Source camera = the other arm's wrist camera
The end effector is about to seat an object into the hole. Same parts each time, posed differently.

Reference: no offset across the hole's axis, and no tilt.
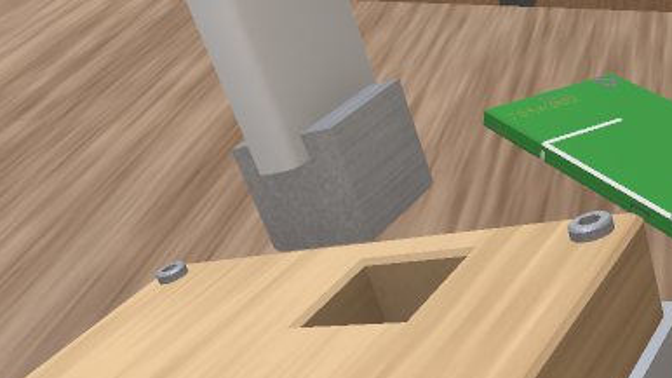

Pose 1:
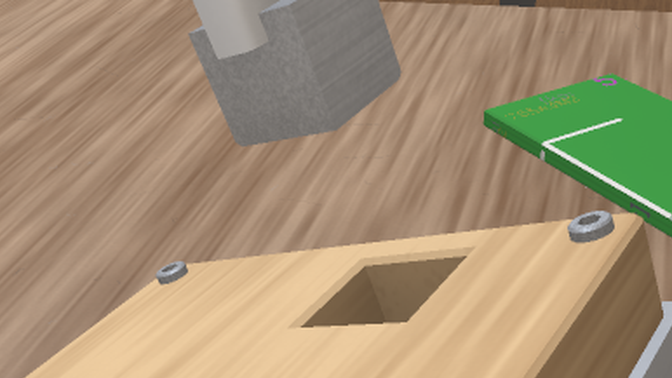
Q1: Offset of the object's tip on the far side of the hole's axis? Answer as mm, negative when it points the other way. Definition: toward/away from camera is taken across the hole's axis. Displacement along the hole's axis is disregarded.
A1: +2.2

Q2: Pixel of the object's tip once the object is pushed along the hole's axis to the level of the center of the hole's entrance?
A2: (384, 280)

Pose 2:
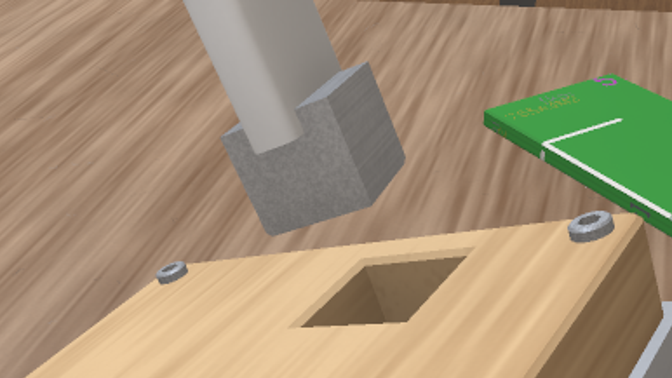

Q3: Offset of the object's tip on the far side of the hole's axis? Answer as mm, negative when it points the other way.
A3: +6.6

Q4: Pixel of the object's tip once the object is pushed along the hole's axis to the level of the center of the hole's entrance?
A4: (368, 274)

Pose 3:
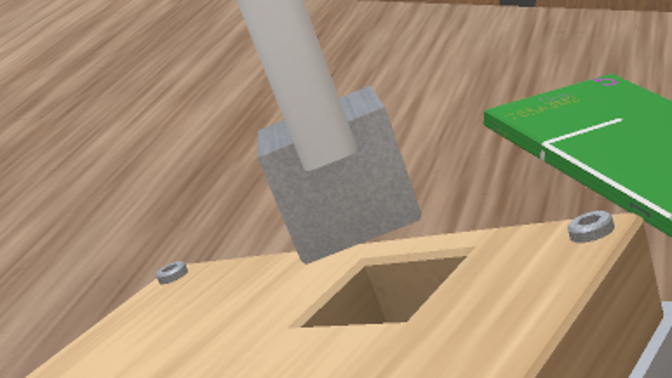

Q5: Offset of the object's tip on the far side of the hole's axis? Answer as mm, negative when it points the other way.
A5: 0.0

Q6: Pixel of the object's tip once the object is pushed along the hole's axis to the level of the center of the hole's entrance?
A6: (381, 287)

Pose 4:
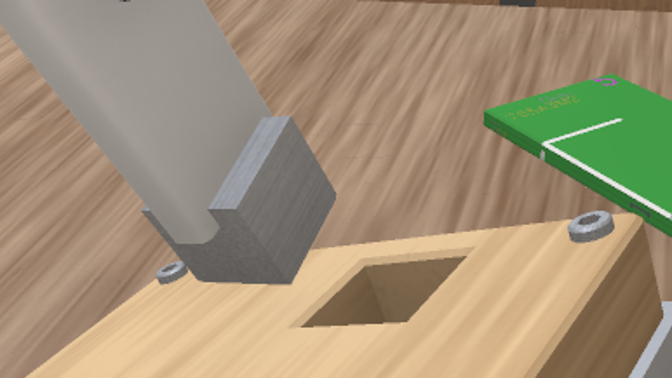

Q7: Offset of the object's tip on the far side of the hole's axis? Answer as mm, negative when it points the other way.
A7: +7.4

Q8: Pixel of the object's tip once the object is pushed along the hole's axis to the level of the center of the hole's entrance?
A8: (296, 302)

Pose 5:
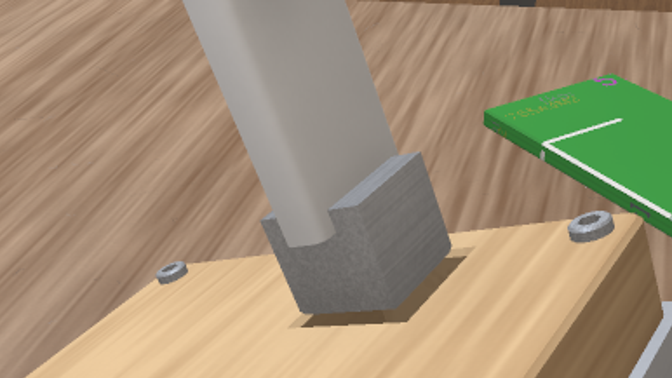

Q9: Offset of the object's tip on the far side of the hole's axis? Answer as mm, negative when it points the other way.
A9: +0.5

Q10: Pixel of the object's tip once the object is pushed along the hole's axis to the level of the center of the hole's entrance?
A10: (379, 286)

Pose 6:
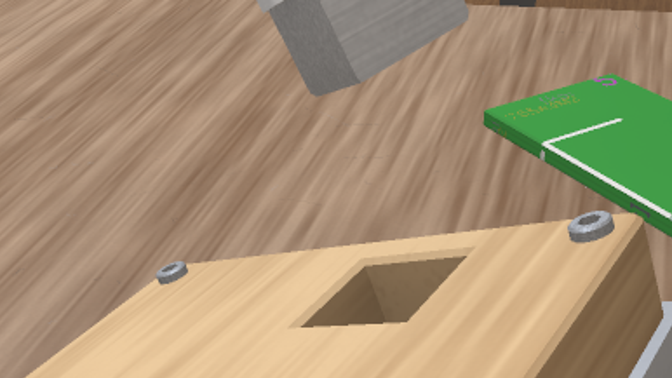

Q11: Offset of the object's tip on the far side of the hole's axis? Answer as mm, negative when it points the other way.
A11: +0.2

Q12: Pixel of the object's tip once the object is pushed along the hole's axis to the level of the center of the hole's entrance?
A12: (454, 259)

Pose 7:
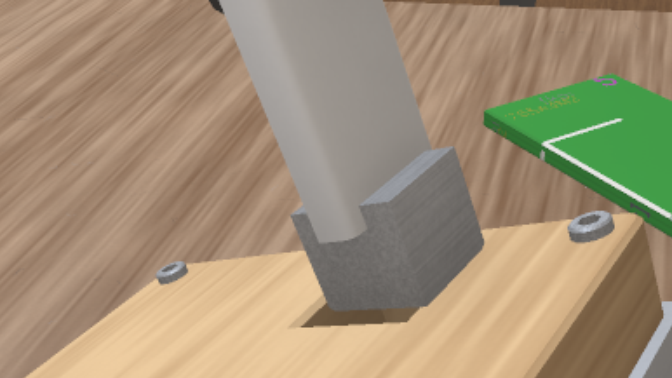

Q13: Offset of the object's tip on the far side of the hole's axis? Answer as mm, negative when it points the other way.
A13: -1.6

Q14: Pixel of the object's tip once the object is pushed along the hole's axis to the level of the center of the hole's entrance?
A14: (409, 281)
